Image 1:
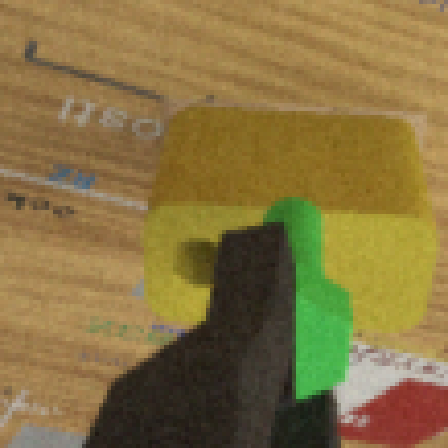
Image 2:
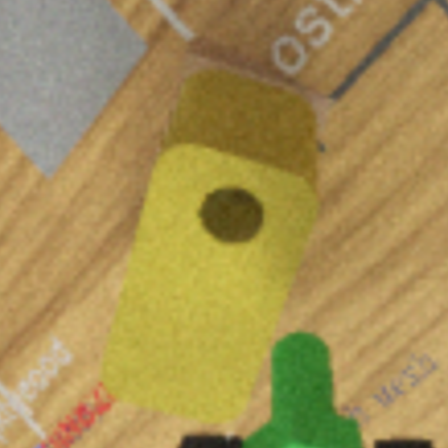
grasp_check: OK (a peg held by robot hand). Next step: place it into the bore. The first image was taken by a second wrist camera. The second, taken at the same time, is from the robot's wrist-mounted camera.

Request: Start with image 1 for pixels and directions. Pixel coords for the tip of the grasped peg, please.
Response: (293, 223)
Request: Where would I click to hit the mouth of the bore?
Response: (199, 264)
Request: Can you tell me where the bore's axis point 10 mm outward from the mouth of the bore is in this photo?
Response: (194, 296)
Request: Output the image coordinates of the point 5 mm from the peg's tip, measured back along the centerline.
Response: (292, 238)
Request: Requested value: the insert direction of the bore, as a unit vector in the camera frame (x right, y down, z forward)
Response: [0.00, -0.51, 0.86]
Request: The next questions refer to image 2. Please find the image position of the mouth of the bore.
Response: (231, 216)
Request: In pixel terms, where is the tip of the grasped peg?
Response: (300, 356)
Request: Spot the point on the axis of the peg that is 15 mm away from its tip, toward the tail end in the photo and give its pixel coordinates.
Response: (303, 409)
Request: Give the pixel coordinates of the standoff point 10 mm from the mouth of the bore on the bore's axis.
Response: (227, 243)
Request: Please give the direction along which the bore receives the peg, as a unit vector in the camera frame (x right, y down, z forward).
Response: [-0.01, -0.52, 0.86]
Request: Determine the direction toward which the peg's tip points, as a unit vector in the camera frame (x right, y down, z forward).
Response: [-0.06, -0.52, 0.86]
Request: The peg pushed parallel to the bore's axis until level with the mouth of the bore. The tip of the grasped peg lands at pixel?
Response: (301, 323)
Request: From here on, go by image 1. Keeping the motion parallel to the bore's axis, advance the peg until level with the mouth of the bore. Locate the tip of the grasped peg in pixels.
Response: (293, 190)
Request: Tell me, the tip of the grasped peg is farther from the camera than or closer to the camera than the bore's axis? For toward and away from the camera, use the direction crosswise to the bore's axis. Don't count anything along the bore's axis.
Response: Closer
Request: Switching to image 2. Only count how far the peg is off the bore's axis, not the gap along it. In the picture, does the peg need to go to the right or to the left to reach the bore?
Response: It needs to go to the left.
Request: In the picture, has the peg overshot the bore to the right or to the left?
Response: It has overshot to the right.
